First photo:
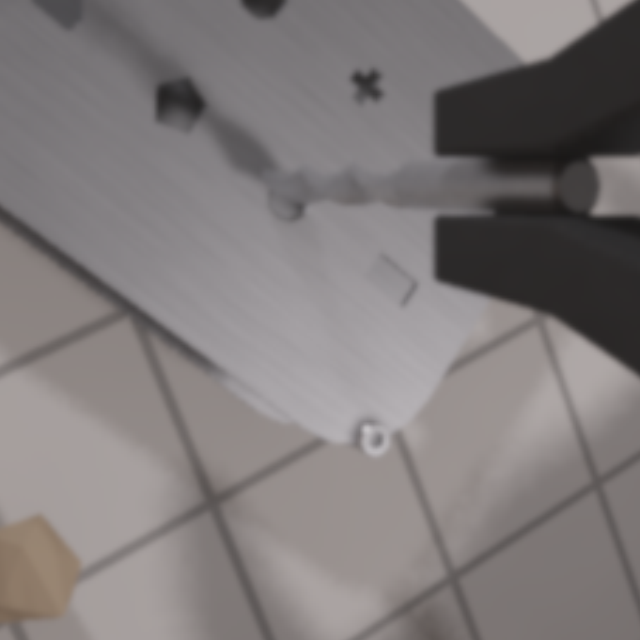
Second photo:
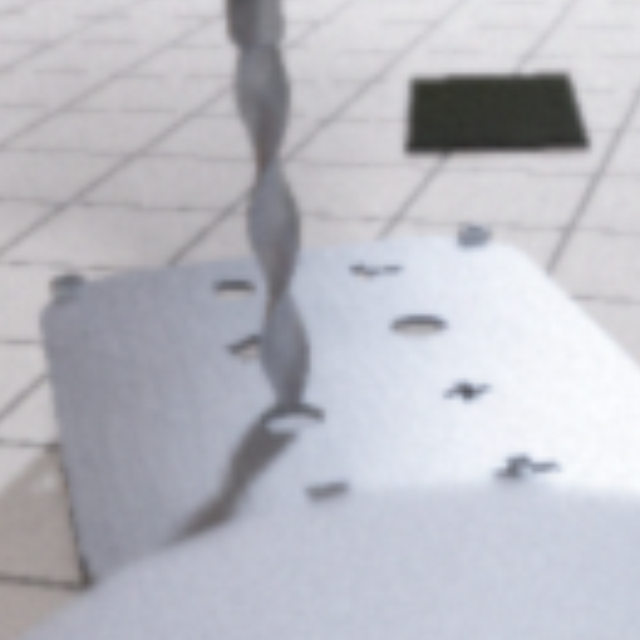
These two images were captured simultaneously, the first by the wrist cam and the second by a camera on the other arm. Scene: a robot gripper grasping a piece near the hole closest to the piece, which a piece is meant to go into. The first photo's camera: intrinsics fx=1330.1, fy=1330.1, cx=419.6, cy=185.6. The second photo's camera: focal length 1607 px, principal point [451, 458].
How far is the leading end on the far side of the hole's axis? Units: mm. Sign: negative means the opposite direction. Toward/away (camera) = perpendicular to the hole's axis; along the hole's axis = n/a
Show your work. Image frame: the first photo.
The first photo: leading end at [277, 182], hole at [290, 196]
The second photo: leading end at [287, 398], hole at [292, 417]
Let g be the gap along the axis, d the offset away from the first photo's camera, and s the offset downward in the first photo
s ≈ -2.4 mm
In the first photo it looks -2.2 mm out along the axis: 0.4 g + 0.92 d + 0.01 s = -2.2
In the second photo it looks 2.6 mm out along the axis: 0.9 g - 0.29 d - 0.31 s = 2.6
Solving: g = 1.1 mm, d = -2.9 mm
=> -2.9
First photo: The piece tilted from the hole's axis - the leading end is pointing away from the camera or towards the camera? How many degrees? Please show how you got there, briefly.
If it were straight, the piece would be seen about 23° from end-on
It's seen about 23° from end-on
Its rear end leans 23 - 23 = 0°
=> 0°
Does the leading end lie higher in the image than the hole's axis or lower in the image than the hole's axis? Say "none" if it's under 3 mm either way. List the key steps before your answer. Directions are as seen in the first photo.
Leading end at [277, 182], hole at [290, 196]
Gap along the axis ≈ 1.1 mm
Pushed straight in, it lands at [275, 182]
Its miss has a component of 14.1 px up in the image
Scale that way ≈ 5.9 px/mm
Offset = 14.1 / 5.9 = 2.4 mm
=> none
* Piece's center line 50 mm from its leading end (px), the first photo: [423, 184]
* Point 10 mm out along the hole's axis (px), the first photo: [315, 196]
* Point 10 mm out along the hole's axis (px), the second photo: [287, 347]
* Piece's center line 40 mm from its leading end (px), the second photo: [262, 102]
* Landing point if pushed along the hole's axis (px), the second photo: [288, 405]
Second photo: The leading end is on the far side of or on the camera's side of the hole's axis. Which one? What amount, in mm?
Far side, 3.7 mm
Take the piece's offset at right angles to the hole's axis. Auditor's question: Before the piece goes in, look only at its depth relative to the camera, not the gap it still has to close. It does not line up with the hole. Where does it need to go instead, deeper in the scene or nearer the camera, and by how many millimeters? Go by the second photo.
Nearer the camera, 3.7 mm
